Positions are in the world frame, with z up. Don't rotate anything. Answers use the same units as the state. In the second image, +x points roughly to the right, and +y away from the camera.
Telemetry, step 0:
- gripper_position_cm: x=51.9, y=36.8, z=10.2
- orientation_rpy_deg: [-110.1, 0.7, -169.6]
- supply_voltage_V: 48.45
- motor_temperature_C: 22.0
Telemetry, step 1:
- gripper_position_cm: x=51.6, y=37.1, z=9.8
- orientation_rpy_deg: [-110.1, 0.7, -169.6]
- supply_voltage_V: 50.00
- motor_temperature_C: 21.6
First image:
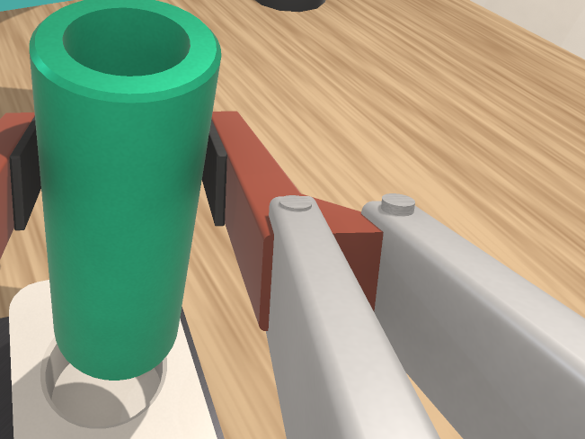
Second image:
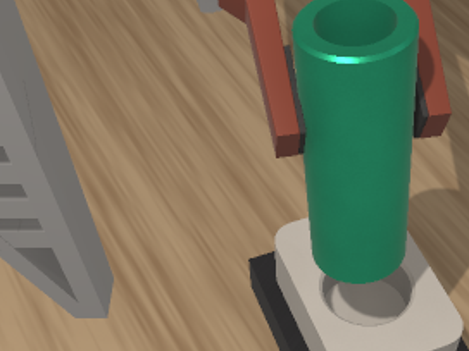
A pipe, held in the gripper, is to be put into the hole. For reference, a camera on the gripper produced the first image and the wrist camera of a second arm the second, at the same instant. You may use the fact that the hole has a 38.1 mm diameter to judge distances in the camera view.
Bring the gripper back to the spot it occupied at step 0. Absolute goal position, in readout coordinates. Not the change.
x=51.9, y=36.8, z=10.2

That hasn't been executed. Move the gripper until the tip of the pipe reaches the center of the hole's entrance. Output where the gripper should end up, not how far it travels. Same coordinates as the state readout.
x=52.1, y=37.1, z=7.3

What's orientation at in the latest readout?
[-110.1, 0.7, -169.6]
